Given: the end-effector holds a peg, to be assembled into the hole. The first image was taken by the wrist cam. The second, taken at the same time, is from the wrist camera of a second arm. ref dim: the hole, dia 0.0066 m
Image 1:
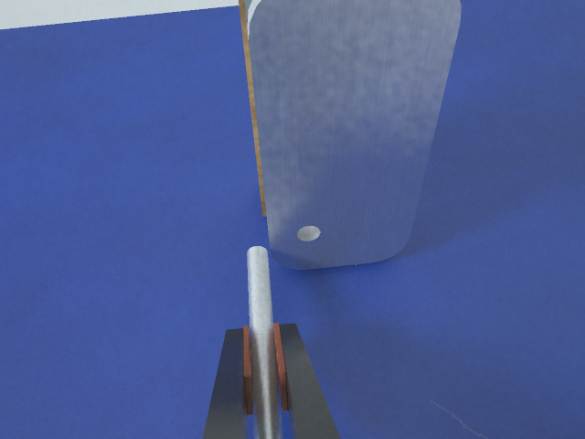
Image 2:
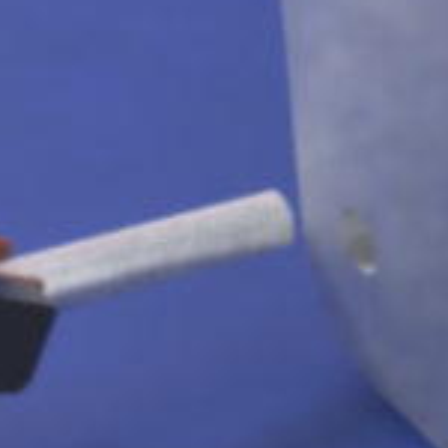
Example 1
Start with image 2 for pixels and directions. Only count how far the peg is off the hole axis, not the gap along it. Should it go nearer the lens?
Yes

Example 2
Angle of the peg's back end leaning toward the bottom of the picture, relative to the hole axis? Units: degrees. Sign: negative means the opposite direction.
-5.3

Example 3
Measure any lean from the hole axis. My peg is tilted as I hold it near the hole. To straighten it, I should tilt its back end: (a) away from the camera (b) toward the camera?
a
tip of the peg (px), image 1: [257, 252]
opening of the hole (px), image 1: [308, 233]
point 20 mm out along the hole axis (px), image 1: [318, 292]
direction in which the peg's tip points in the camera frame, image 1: [-0.10, -0.66, 0.75]
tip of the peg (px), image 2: [281, 219]
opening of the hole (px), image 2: [359, 240]
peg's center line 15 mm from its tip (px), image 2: [149, 255]
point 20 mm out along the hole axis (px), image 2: [171, 316]
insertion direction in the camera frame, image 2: [0.85, -0.41, 0.33]
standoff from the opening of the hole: 0 mm
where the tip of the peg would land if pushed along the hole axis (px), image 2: [285, 217]
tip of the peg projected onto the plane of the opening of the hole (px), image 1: [257, 251]
